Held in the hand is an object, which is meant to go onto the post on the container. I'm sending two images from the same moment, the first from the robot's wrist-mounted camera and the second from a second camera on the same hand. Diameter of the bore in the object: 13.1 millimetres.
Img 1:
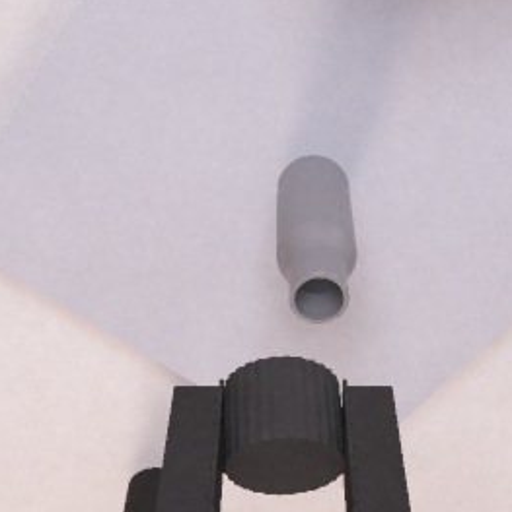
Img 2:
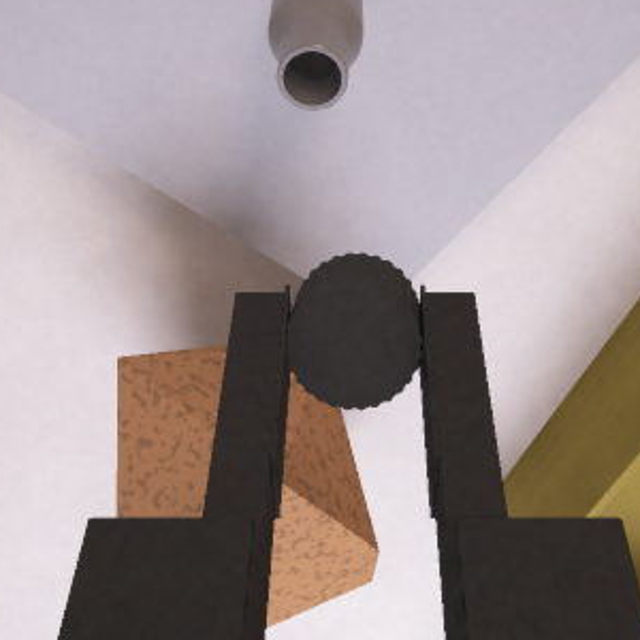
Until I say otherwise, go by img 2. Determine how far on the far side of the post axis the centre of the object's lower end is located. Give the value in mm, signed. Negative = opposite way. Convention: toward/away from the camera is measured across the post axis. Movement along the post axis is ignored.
+12.2
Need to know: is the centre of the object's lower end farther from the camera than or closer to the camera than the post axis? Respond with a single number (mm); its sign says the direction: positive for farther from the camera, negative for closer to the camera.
+12.2
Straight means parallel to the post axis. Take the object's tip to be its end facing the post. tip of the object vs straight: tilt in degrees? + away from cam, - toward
+20°
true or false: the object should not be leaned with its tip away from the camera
true
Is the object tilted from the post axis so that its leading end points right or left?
Right
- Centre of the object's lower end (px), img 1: (281, 389)
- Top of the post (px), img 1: (319, 299)
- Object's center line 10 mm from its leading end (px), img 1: (283, 448)
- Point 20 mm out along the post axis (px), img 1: (322, 359)
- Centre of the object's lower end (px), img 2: (357, 313)
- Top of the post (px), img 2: (312, 78)
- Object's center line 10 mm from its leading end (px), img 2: (354, 338)
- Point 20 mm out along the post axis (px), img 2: (308, 140)
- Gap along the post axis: 45.0 mm
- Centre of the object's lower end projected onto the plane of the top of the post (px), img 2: (356, 147)
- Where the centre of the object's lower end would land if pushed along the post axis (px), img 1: (281, 241)
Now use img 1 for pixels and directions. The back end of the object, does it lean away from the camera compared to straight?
Yes
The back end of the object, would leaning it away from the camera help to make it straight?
No
